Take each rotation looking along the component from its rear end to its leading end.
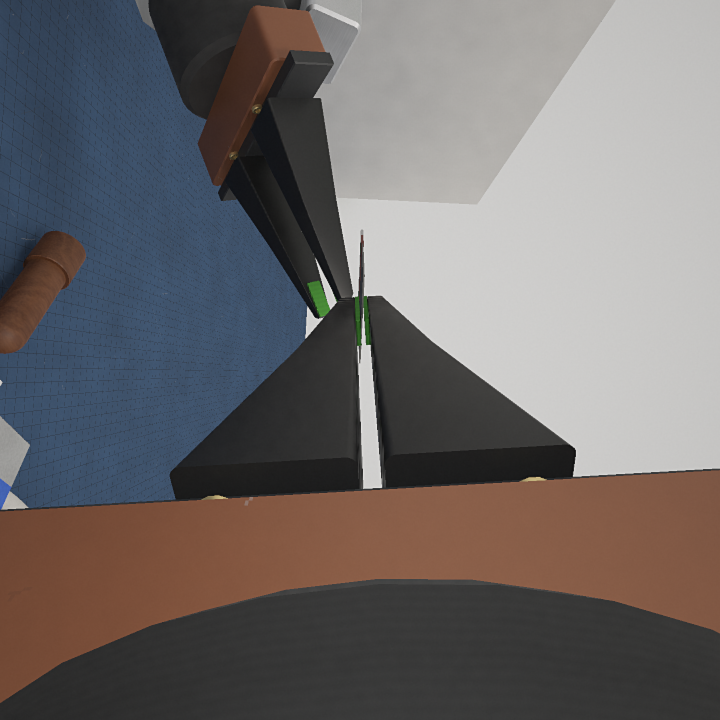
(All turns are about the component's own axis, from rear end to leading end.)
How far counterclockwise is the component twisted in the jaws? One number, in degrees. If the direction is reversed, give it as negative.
-5
